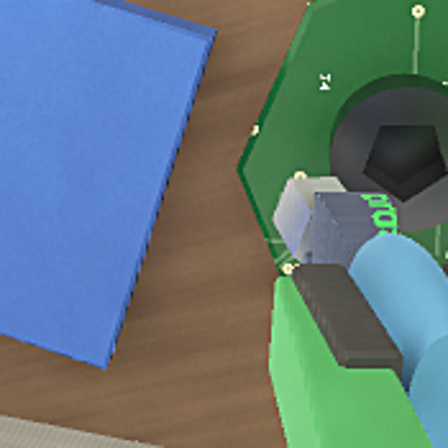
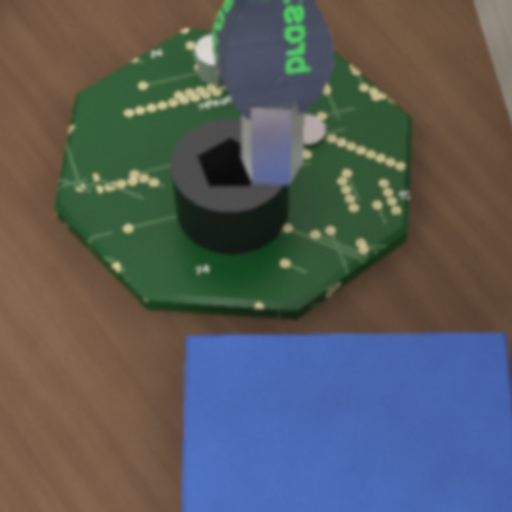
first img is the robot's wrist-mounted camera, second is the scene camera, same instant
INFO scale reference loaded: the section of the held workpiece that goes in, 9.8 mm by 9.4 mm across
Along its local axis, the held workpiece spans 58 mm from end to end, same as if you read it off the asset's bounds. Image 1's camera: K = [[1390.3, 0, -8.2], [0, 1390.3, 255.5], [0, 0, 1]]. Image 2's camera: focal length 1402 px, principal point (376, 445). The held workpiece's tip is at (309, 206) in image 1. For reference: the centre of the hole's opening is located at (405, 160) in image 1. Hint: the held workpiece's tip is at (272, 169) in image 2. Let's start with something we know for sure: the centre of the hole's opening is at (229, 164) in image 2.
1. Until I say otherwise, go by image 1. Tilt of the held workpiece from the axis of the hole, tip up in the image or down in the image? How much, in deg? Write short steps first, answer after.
Tip at (309, 206)
50 mm back along its center line: (418, 370)
If it were straight, that would be at (302, 326)
The difference has a component of 40.3 px down in the image
At about 9.64 px/mm, that's 40.3 / 9.64 = 4.2 mm
Its rear end leans asin(4.2 / 50) = 5° that way, so its tip points up in the image
=> up, 5°

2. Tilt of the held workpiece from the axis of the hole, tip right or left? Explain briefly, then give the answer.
Tip at (309, 206)
50 mm back along its center line: (418, 370)
If it were straight, that would be at (302, 326)
The difference has a component of 119.7 px right
At about 10.55 px/mm, that's 119.7 / 10.55 = 11.3 mm
Its rear end leans asin(11.3 / 50) = 13° that way, so its tip points left
=> left

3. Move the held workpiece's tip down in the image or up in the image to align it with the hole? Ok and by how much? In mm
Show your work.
Tip at (309, 206), hole at (405, 160)
Gap along the axis ≈ 12.1 mm
Pushed straight in, it lands at (310, 185)
Its miss has a component of 29.9 px down in the image
Scale that way ≈ 7.08 px/mm
Offset = 29.9 / 7.08 = 4.2 mm
=> up, 4.2 mm

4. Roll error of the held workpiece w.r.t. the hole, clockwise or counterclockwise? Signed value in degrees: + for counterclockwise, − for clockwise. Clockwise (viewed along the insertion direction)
-2
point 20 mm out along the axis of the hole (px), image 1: (413, 193)
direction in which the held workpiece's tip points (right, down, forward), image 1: [0.00, -0.36, 0.93]
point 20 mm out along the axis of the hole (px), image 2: (224, 83)
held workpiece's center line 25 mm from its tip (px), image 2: (273, 32)
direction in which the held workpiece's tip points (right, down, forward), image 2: [-0.06, 0.67, 0.74]
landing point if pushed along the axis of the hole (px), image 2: (273, 215)
